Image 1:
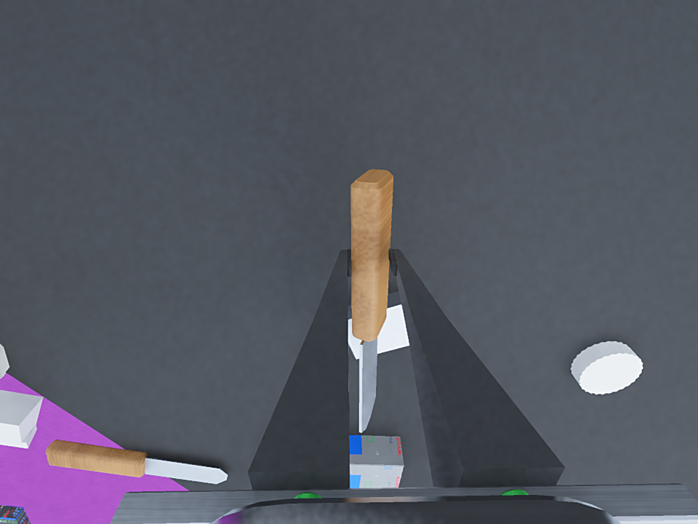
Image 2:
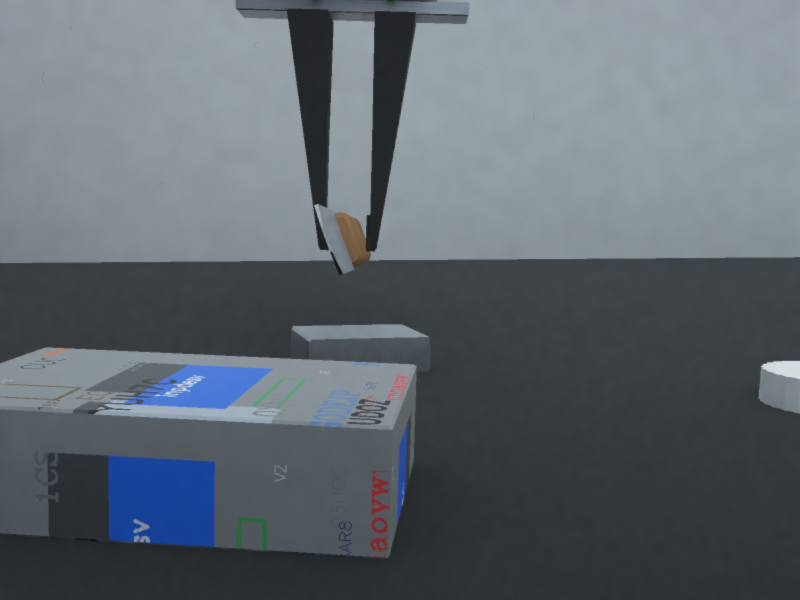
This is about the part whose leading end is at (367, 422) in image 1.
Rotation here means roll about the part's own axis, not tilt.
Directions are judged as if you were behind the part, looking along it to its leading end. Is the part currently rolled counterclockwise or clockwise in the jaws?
Clockwise
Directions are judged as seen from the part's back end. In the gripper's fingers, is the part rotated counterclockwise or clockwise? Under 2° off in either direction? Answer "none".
Clockwise
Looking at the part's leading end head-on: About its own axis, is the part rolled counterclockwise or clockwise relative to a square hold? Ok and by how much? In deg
Counterclockwise, 21°
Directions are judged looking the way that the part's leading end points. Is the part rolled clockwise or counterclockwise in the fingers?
Clockwise
